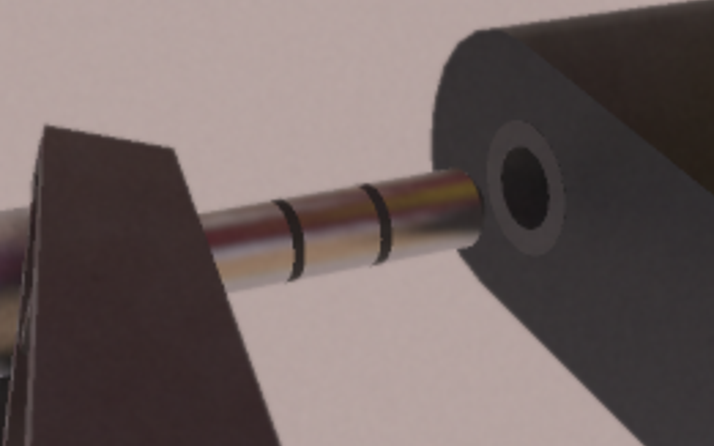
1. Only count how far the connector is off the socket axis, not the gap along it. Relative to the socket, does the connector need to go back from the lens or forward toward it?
Back from the lens, 0.8 mm.

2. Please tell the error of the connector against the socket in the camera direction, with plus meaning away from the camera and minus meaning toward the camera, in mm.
-0.8 mm

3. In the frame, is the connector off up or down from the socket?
down

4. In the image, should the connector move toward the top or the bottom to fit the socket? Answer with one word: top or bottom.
top

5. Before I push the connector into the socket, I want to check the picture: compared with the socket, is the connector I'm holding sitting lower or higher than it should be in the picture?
lower
